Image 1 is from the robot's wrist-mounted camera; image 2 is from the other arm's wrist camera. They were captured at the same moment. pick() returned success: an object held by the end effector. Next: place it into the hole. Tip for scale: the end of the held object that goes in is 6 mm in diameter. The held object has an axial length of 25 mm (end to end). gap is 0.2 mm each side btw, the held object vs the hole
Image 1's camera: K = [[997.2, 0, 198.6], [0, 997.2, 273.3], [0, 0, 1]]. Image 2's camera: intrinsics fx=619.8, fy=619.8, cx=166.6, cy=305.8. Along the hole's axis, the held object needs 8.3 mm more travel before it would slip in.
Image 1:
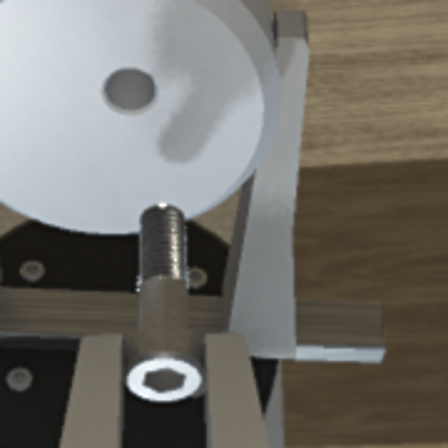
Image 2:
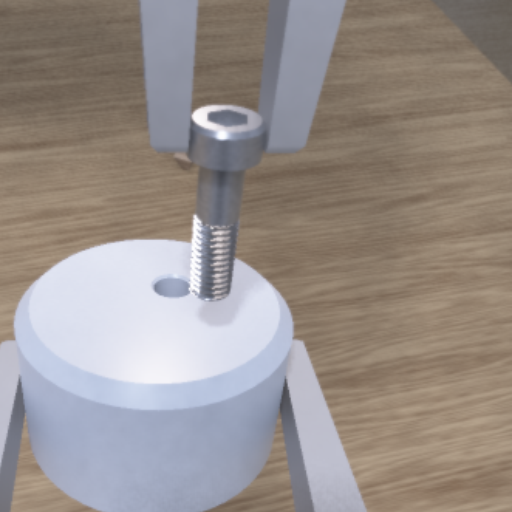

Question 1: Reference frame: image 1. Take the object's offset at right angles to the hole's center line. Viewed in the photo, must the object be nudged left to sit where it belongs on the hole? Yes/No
Yes

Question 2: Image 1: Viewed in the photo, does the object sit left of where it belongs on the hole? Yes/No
No

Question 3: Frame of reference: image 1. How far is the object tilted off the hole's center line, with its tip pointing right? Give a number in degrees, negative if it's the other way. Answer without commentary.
0

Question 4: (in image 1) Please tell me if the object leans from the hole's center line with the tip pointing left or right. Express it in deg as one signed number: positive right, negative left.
0

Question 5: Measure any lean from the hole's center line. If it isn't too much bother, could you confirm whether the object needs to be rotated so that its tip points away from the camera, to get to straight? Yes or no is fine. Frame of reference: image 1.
Yes

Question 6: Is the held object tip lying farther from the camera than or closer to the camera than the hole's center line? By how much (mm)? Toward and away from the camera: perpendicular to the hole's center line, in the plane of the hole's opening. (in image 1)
13.6 mm farther

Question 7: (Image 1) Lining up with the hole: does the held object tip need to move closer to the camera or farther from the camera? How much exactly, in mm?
13.6 mm closer

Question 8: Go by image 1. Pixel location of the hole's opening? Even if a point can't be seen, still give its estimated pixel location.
(130, 91)

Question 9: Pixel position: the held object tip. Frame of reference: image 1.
(162, 218)

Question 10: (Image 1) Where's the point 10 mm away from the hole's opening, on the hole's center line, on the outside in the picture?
(128, 142)

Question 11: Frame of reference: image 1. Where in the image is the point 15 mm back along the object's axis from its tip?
(163, 310)

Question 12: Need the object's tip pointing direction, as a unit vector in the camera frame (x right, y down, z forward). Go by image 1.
[-0.03, -0.76, 0.65]

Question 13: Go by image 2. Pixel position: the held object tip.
(209, 289)

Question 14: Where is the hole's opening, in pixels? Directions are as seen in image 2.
(172, 285)

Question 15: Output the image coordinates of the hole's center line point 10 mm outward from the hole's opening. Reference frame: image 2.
(175, 232)

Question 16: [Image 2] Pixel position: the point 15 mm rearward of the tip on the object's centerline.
(219, 194)

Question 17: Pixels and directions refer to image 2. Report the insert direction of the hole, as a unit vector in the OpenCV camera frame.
[-0.03, 0.82, 0.57]

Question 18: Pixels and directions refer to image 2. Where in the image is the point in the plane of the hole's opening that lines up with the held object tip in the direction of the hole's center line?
(205, 335)

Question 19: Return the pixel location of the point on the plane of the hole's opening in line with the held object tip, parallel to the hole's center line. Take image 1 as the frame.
(162, 176)
